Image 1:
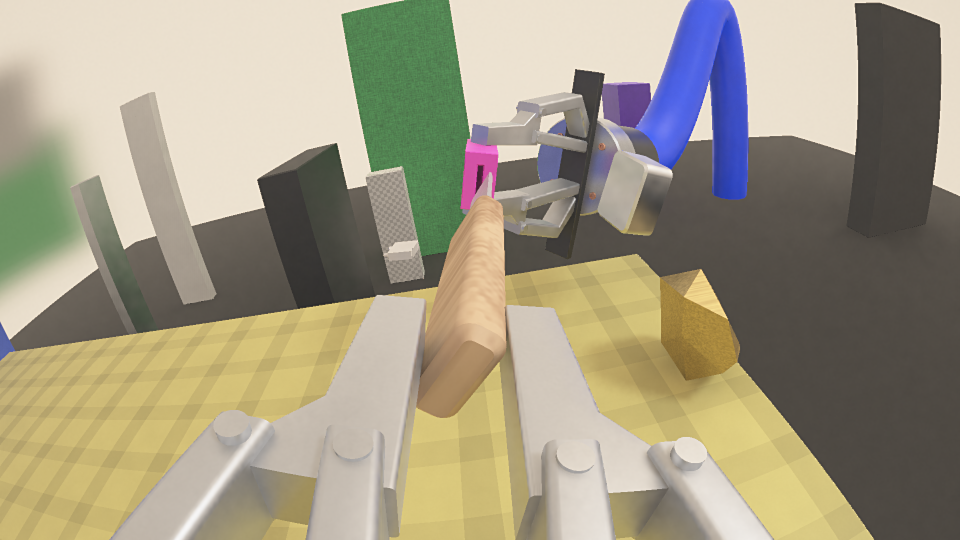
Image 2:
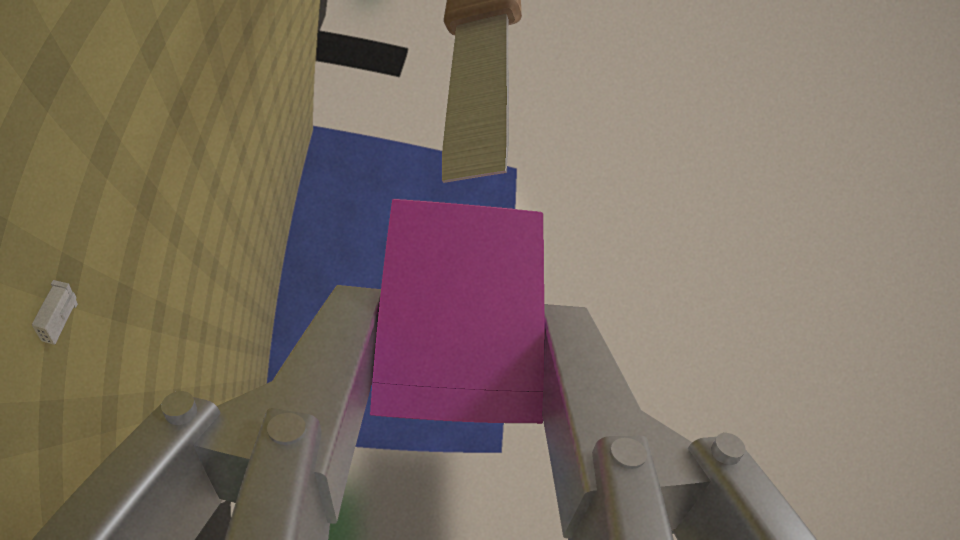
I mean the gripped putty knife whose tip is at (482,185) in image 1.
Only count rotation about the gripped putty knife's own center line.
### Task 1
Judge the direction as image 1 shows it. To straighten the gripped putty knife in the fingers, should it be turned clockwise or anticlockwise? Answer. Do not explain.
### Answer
anticlockwise

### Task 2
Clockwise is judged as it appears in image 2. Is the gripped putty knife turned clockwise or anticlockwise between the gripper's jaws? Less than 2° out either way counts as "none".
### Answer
anticlockwise
